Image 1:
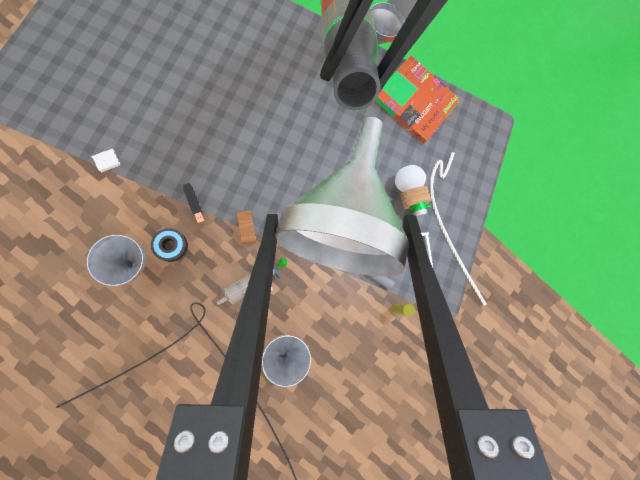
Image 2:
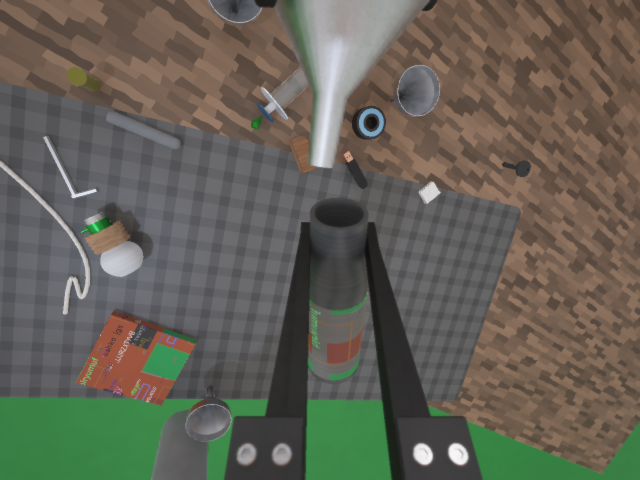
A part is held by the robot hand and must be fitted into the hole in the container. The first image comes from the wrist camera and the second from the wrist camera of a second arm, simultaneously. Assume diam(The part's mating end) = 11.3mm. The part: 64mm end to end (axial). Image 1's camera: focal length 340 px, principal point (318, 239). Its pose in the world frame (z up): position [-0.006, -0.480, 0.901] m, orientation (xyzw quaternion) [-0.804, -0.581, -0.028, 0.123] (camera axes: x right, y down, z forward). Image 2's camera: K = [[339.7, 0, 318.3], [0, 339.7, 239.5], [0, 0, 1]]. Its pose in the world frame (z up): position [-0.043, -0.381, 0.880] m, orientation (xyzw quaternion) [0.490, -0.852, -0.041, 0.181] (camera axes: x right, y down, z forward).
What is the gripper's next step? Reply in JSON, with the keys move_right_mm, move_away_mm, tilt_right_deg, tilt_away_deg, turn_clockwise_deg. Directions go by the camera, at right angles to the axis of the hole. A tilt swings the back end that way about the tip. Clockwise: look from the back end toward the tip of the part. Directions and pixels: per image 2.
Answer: {"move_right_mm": 7.0, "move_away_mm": -0.6, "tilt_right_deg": -7, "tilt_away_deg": -22, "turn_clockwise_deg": 0}
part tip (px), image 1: (372, 123)
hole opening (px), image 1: (357, 90)
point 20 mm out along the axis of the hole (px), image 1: (361, 118)
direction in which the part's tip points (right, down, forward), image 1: [0.26, -0.93, 0.27]
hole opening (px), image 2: (339, 212)
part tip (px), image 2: (320, 165)
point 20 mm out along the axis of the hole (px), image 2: (341, 163)
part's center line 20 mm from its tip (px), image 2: (329, 104)
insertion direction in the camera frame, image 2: [0.00, 0.79, 0.61]
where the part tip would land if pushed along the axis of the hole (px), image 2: (320, 211)
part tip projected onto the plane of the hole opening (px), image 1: (368, 97)
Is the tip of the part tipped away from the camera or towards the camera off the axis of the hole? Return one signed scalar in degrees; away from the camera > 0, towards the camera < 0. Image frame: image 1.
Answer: -11
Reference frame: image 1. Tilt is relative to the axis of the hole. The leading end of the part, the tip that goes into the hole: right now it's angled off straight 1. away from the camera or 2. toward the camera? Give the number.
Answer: 2
